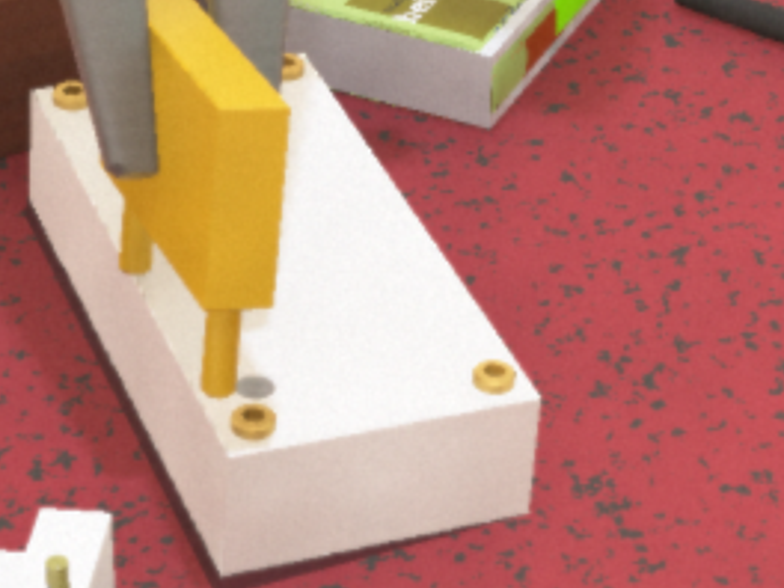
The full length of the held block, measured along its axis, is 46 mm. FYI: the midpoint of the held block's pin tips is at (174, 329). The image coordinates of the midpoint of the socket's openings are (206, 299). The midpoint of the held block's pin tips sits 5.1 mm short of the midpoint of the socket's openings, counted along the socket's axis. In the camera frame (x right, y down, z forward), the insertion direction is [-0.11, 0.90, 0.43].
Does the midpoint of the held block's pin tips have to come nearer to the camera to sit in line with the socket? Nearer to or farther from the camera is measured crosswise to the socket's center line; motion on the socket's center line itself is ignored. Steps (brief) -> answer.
Leading end at (174, 329), socket at (206, 299)
Gap along the axis ≈ 5.1 mm
Pushed straight in, it lands at (173, 357)
Its miss has a component of 59.3 px nearer to the camera
Scale that way ≈ 3.79 px/mm
Offset = 59.3 / 3.79 = 15.6 mm
Final answer: no
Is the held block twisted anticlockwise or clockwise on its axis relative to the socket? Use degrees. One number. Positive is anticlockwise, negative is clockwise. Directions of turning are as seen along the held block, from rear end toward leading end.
-3
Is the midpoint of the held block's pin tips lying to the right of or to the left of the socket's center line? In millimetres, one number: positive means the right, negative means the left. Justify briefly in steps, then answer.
Leading end at (174, 329), socket at (206, 299)
Gap along the axis ≈ 5.1 mm
Pushed straight in, it lands at (173, 357)
Its miss has a component of 30.3 px to the left
Scale that way ≈ 6.62 px/mm
Offset = 30.3 / 6.62 = 4.6 mm
Final answer: -4.6
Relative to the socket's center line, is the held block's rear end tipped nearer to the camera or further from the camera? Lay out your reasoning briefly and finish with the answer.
Leading end at (174, 329)
30 mm back along its center line: (189, 139)
If it were straight, that would be at (182, 158)
The difference has a component of 22.7 px further from the camera
At about 3.61 px/mm, that's 22.7 / 3.61 = 6.3 mm
Its rear end leans asin(6.3 / 30) = 12° that way, so its leading end points nearer to the camera
Final answer: further
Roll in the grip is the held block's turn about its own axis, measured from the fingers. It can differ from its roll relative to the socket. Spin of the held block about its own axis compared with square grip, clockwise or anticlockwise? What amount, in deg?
0 degrees
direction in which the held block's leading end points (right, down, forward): [-0.11, 0.97, 0.23]
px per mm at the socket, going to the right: 6.5
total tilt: 12 degrees
